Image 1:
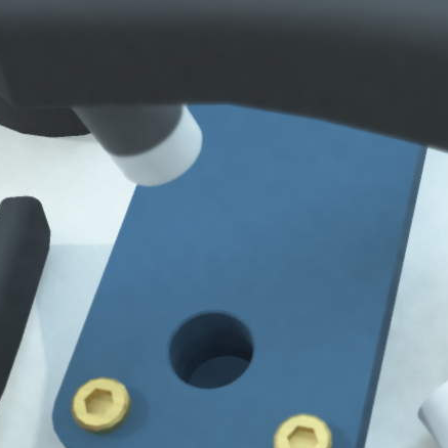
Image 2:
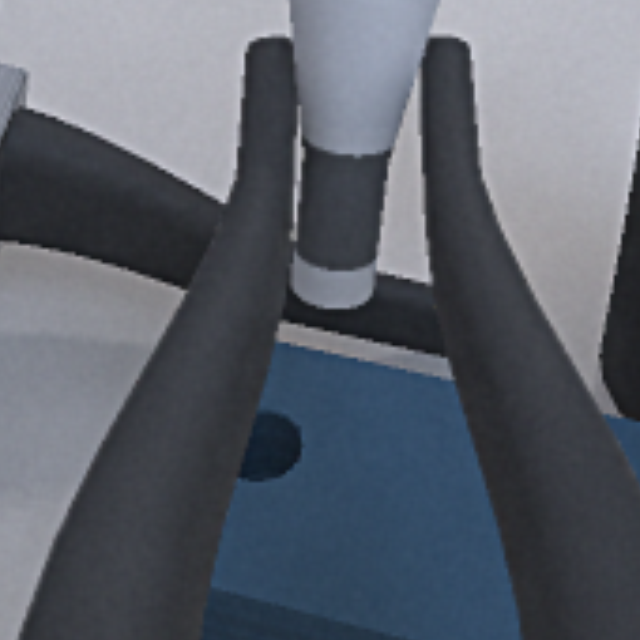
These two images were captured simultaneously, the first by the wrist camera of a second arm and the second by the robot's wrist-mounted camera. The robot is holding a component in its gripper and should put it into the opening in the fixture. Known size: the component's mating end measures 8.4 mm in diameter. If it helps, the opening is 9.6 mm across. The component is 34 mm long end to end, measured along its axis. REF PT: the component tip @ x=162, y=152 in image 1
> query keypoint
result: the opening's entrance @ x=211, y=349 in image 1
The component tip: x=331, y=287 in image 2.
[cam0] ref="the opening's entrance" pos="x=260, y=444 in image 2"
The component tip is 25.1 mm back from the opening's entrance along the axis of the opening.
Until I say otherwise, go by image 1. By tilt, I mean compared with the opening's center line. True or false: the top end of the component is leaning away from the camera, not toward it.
True
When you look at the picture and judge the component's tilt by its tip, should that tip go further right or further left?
The tip should go further left.
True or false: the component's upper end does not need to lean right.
false
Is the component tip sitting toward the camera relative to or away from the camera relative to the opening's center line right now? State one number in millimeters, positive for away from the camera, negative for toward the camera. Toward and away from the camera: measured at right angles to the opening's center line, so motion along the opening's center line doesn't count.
9
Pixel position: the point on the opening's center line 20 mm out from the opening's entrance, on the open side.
x=181, y=259
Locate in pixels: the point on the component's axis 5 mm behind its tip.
x=138, y=117
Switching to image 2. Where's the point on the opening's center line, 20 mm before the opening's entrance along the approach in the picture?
x=247, y=328
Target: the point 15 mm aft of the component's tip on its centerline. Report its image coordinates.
x=346, y=155
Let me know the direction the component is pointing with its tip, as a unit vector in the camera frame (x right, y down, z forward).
[-0.11, 0.89, 0.44]
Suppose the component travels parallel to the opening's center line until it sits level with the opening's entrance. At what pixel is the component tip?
x=338, y=437
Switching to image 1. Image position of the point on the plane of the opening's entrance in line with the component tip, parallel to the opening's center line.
x=202, y=282
